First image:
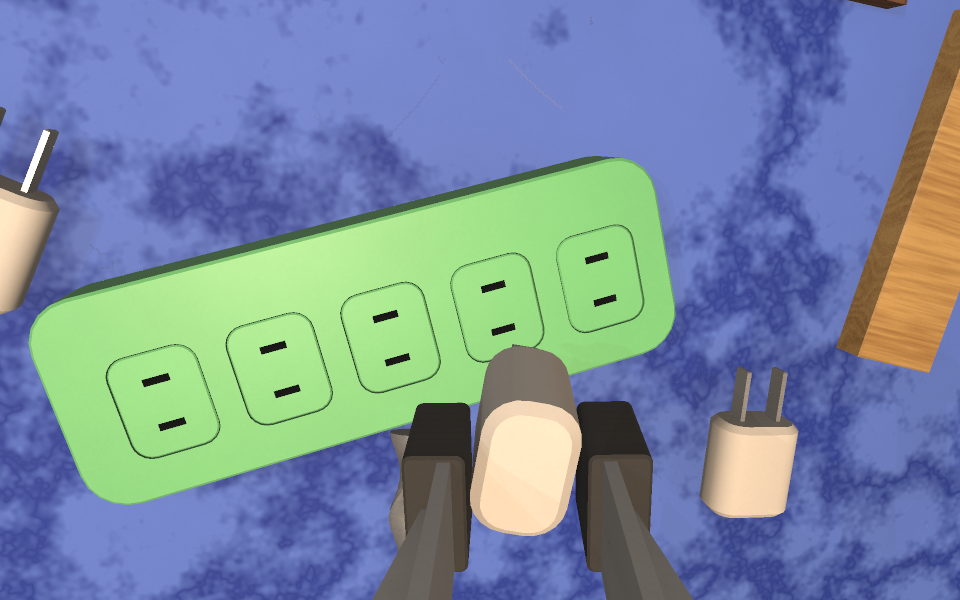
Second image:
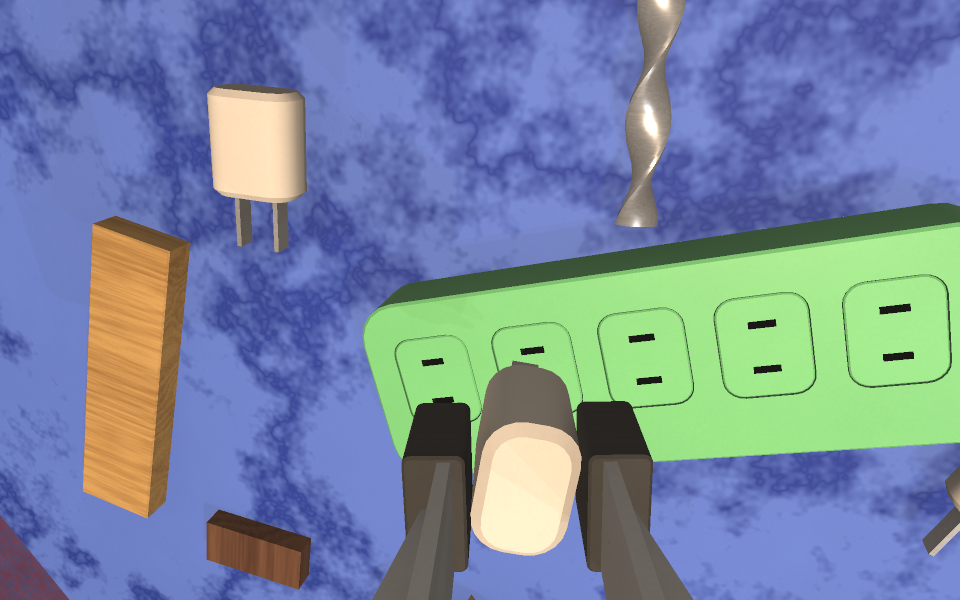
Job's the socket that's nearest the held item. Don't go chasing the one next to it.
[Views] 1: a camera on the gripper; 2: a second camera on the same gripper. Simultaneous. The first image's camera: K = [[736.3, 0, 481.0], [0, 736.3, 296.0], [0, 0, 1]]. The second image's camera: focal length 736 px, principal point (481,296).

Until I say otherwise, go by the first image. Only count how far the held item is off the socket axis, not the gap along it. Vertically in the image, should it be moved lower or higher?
Higher
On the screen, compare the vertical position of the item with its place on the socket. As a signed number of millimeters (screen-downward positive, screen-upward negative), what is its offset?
+9.3 mm
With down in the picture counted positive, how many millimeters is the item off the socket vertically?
9.3 mm
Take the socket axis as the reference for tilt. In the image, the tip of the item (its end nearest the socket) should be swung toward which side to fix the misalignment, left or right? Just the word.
left
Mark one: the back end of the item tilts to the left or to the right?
left
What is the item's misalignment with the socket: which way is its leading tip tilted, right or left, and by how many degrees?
Right, 12.8 degrees
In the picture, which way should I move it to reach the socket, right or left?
right
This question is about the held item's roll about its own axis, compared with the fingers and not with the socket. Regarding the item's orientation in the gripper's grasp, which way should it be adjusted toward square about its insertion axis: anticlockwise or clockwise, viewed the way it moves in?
Anticlockwise
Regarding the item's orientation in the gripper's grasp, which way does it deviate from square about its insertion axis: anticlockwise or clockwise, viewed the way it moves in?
Clockwise
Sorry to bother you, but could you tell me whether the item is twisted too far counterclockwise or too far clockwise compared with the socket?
Clockwise
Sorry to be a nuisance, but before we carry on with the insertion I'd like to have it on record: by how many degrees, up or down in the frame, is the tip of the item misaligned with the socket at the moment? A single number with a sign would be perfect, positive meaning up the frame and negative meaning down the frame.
+4.2°
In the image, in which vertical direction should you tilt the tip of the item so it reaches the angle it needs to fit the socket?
Down
